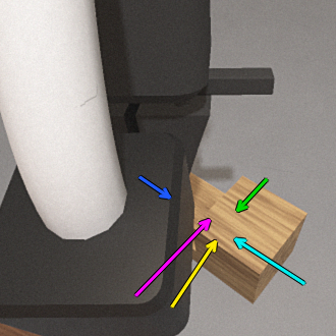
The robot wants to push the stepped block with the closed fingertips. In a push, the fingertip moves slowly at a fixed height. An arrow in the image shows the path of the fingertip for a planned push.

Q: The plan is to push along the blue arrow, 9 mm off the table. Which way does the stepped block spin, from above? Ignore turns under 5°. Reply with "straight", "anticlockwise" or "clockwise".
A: straight
